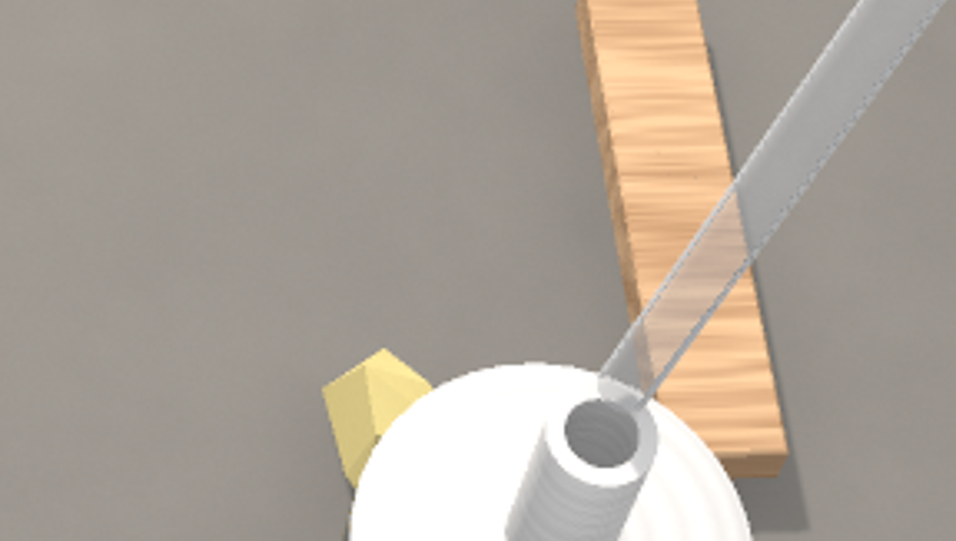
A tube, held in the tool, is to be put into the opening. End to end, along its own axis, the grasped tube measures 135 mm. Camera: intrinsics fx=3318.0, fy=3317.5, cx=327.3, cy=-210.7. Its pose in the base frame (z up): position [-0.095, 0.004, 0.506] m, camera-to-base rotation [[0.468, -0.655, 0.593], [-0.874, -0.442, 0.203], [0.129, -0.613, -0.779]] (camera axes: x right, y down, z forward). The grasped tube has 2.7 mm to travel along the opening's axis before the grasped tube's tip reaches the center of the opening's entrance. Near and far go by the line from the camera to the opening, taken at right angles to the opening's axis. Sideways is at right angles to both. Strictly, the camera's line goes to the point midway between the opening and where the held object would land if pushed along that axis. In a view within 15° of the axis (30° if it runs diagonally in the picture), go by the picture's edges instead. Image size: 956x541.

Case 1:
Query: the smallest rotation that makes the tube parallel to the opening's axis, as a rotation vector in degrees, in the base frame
[-6, 0, 0]
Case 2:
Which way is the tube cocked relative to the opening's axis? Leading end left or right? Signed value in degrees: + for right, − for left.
-6.4
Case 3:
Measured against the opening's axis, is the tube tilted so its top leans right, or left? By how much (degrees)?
Right, 6.4°
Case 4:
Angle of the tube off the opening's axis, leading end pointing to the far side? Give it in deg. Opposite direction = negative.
1.1
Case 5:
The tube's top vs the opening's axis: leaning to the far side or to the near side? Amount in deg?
Near side, 1.1°
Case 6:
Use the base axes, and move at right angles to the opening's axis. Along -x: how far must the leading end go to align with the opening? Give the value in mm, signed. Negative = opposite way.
6.2
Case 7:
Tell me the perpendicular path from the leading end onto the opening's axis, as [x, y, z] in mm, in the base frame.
[-6.2, -0.2, 0.0]
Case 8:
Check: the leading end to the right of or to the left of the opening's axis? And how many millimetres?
Right, 0.3 mm
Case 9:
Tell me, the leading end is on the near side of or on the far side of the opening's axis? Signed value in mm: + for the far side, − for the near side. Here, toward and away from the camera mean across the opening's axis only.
6.2
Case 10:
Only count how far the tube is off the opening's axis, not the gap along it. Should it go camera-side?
Yes.
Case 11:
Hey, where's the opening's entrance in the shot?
[601, 433]
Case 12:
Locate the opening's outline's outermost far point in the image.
[614, 402]
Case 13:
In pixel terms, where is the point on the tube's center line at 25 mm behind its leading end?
[682, 306]
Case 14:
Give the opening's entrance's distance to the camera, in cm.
44.9 cm
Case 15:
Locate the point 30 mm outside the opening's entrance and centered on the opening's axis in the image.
[648, 322]
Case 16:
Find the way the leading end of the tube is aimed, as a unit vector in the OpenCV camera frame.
[-0.22, 0.55, 0.80]
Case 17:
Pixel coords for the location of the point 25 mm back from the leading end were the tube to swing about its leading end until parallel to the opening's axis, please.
[663, 293]
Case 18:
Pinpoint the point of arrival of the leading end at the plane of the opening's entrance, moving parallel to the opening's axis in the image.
[619, 396]
